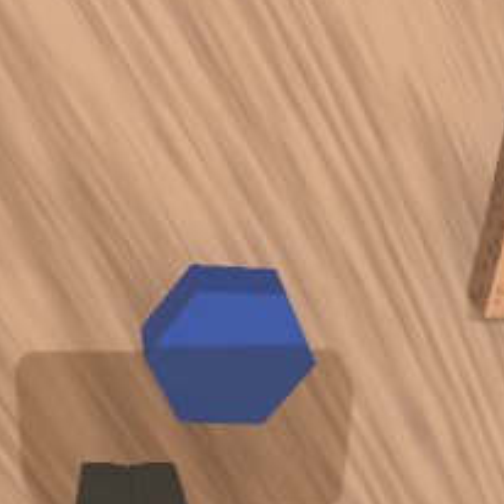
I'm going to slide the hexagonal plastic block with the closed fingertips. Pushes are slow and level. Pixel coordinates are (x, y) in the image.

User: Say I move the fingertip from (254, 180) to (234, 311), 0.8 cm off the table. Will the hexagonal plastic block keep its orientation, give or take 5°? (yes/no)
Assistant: yes
